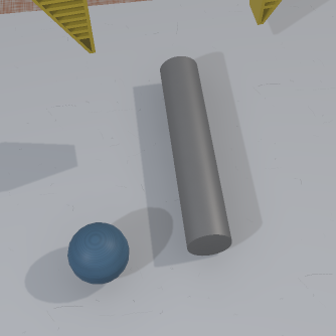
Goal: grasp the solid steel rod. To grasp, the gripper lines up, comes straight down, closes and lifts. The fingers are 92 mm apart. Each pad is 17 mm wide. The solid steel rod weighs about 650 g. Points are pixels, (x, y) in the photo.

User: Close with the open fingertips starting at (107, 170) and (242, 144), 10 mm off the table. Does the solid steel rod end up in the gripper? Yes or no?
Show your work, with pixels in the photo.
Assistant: Way in: clear.
The fingers overlap it by 18 mm from their tips.
Width at the pads: 27 mm
Once gripped, the pads press on it head-on.
Weight: about 650 g
Center of mass: (192, 149), 1 mm horizontally from the middle of where it's gripped
The pads can hold that.
Answer: Yes
